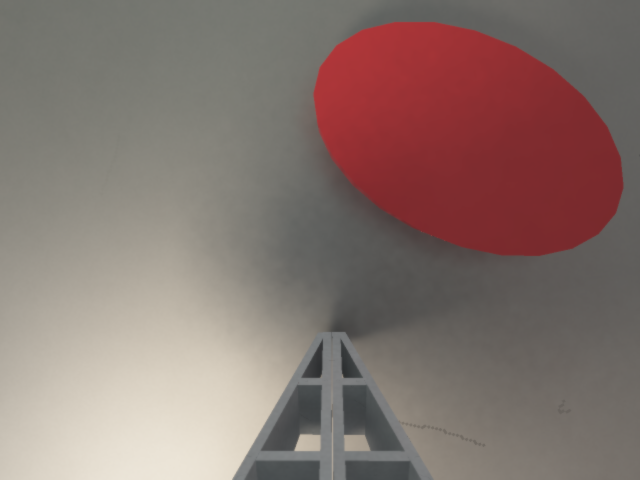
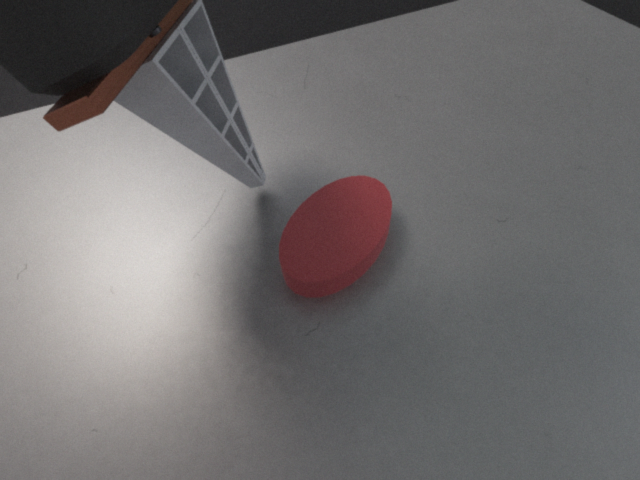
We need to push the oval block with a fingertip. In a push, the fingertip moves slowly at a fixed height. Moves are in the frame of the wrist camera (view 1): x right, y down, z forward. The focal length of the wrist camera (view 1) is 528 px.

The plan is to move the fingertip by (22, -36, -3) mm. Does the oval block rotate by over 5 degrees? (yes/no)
no

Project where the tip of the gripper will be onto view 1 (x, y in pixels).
(430, 188)
